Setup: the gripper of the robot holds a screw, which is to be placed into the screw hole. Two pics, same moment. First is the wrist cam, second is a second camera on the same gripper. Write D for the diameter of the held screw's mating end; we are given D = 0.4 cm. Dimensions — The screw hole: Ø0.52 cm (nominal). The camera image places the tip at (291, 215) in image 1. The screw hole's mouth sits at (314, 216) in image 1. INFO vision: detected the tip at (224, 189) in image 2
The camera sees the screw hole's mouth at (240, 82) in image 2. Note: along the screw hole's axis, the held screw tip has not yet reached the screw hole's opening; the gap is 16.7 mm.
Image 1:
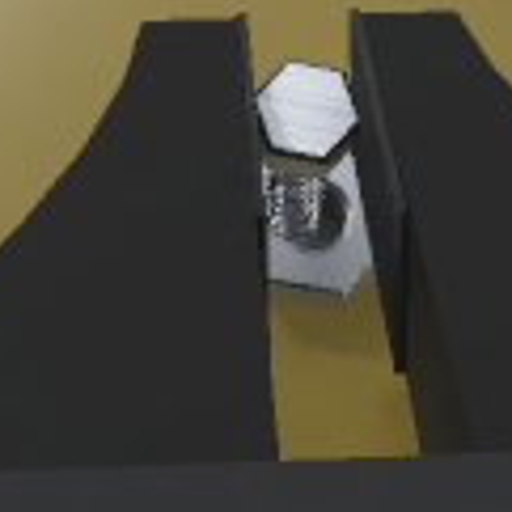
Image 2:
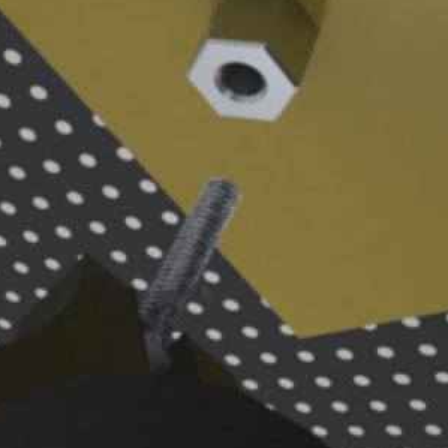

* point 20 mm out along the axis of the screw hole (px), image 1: (313, 172)
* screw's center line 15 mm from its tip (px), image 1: (300, 156)
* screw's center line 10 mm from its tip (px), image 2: (186, 260)
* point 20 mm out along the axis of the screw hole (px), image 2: (188, 210)
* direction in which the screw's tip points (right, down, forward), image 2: [0.44, -0.73, 0.52]
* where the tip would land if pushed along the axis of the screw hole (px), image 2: (265, 82)
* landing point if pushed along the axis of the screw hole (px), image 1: (294, 248)

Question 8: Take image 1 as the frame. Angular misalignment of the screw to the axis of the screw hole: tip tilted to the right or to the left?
left

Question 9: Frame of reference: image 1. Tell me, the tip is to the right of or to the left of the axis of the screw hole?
left

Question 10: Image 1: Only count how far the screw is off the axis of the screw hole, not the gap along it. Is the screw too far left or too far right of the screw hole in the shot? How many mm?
Left, 2 mm

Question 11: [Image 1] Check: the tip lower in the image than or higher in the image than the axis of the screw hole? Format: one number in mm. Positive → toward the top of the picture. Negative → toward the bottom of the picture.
-3

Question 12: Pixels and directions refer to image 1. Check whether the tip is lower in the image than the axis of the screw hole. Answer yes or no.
yes

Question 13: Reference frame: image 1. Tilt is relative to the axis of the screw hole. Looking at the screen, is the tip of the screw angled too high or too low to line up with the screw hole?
Too low

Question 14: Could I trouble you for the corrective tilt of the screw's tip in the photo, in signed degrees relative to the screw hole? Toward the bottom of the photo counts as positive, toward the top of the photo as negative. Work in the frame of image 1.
-5.7°
